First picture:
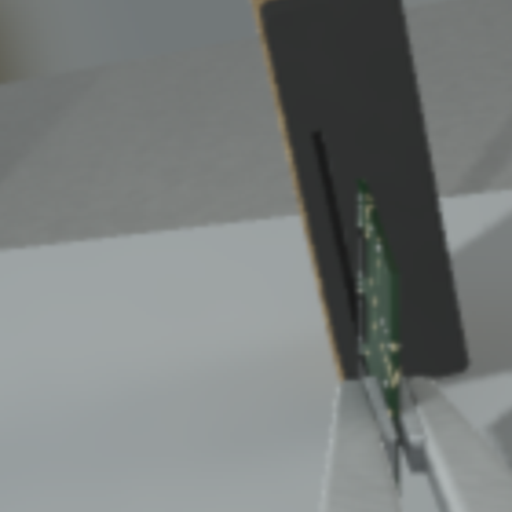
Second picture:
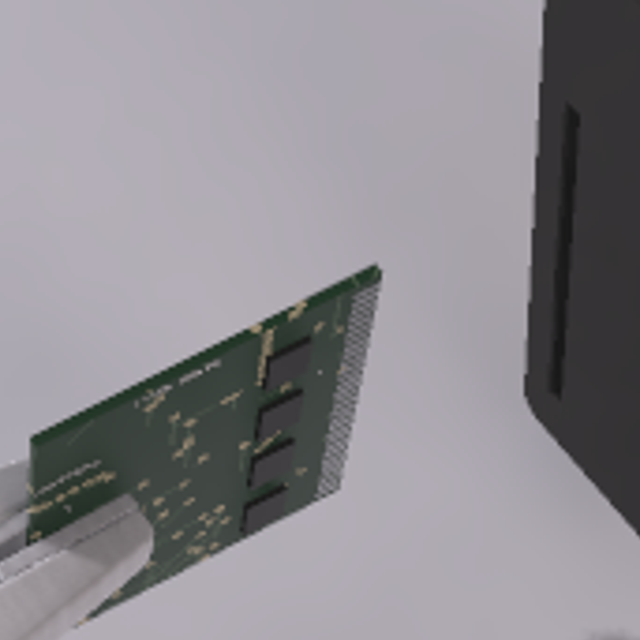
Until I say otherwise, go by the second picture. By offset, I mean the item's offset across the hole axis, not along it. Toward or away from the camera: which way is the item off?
Away from the camera

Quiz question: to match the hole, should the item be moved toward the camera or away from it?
Toward it

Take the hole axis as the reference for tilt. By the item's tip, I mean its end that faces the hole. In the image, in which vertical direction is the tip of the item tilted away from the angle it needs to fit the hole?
Down

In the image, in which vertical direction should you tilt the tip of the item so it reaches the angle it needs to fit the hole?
Up

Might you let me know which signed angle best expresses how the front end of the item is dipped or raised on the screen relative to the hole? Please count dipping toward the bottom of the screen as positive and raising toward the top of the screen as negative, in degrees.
+2°

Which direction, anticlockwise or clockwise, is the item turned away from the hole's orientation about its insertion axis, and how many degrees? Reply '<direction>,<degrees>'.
clockwise,10
